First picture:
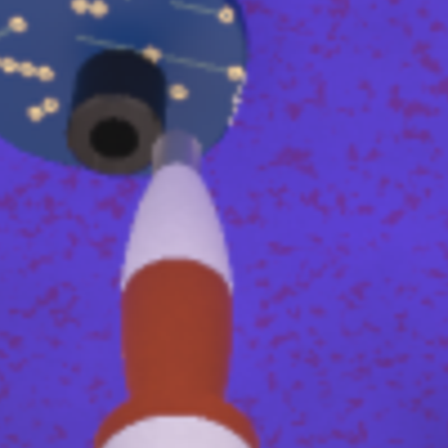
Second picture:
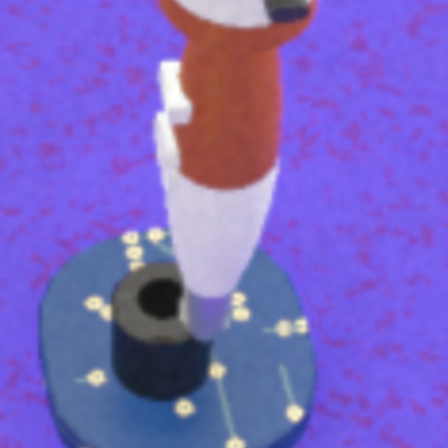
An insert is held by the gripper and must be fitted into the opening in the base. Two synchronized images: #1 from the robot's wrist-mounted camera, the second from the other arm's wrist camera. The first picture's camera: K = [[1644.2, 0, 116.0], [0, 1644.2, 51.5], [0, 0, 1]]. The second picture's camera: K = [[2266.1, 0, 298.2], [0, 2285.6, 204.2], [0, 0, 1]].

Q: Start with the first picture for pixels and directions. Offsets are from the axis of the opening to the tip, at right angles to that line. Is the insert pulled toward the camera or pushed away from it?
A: pulled
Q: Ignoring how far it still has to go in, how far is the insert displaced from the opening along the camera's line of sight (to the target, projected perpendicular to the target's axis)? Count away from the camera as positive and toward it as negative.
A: -1.9 mm
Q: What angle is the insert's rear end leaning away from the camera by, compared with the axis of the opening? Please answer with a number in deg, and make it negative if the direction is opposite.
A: -1
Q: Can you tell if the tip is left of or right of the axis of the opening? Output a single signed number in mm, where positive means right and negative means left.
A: 5.9
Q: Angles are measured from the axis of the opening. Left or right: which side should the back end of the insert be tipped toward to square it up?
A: Left
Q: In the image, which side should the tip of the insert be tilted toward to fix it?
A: Right
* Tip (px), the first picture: (176, 137)
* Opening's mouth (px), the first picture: (114, 138)
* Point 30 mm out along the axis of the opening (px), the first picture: (87, 347)
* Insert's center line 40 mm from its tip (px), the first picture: (176, 433)
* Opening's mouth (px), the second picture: (163, 298)
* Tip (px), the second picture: (204, 332)
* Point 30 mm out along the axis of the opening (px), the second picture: (167, 62)
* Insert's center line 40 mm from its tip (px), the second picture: (236, 12)
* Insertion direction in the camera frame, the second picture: [-0.06, 0.66, 0.75]
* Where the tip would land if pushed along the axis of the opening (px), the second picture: (204, 342)
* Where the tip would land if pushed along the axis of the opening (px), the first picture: (177, 128)
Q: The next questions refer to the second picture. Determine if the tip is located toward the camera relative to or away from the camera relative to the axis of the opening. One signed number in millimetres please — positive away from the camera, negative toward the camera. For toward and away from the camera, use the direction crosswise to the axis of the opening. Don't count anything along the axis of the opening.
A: -4.8
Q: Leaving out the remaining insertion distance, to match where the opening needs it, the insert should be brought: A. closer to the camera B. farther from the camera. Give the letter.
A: B
